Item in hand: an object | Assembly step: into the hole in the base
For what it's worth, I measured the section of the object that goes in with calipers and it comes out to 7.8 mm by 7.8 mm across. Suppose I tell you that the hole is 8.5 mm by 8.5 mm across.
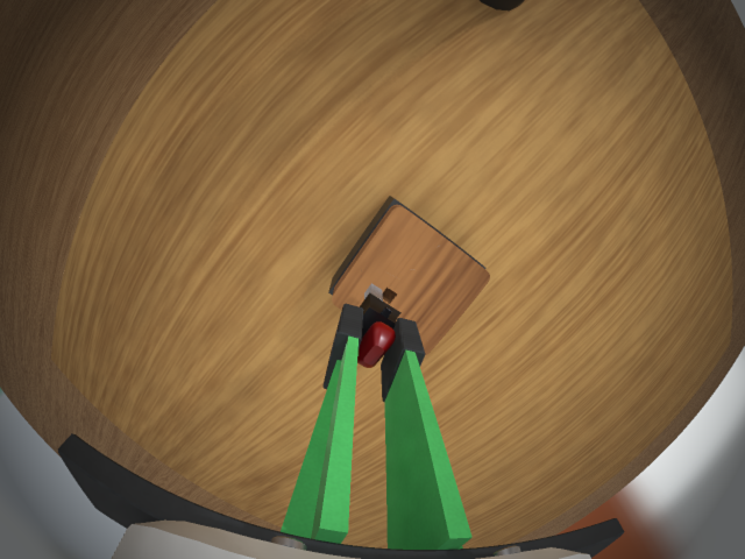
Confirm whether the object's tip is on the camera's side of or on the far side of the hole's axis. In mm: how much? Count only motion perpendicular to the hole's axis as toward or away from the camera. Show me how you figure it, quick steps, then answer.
Tip at (373, 291), hole at (388, 295)
Gap along the axis ≈ 11.9 mm
Pushed straight in, it lands at (372, 284)
Its miss has a component of 13.9 px towards the camera
Scale that way ≈ 1.41 px/mm
Offset = 13.9 / 1.41 = 9.9 mm
Answer: camera's side, 9.9 mm

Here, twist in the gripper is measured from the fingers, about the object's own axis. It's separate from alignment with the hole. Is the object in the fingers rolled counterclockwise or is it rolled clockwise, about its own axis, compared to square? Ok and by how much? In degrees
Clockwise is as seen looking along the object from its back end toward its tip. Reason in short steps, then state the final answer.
Across its tip, its midline runs from (368, 287) to (378, 294)
Square in the fingers, that would run from (367, 289) to (379, 292)
So it's rolled about 18° clockwise
Answer: clockwise, 18°

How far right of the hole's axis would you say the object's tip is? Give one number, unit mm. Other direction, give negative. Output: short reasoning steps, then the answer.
Tip at (373, 291), hole at (388, 295)
Gap along the axis ≈ 11.9 mm
Pushed straight in, it lands at (372, 284)
Its miss has a component of 13.9 px left
Scale that way ≈ 1.52 px/mm
Offset = 13.9 / 1.52 = 9.1 mm
Answer: -9.1

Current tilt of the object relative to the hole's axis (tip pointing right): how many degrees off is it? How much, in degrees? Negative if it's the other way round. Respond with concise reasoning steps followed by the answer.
Tip at (373, 291)
50 mm back along its center line: (373, 328)
If it were straight, that would be at (377, 330)
The difference has a component of 3.5 px left
At about 2.17 px/mm, that's 3.5 / 2.17 = 1.6 mm
Its back end leans asin(1.6 / 50) = 2° that way, so its tip points right
Answer: 2

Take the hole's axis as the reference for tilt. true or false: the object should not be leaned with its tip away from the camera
true

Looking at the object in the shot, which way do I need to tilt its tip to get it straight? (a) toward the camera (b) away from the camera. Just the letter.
a

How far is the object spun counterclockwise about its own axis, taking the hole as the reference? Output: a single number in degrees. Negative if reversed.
1
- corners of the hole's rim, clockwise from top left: (387, 287), (397, 294), (389, 303), (379, 297)
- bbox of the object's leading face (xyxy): [364, 282, 382, 299]
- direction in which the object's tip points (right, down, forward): [0.00, -0.31, 0.95]
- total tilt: 3°
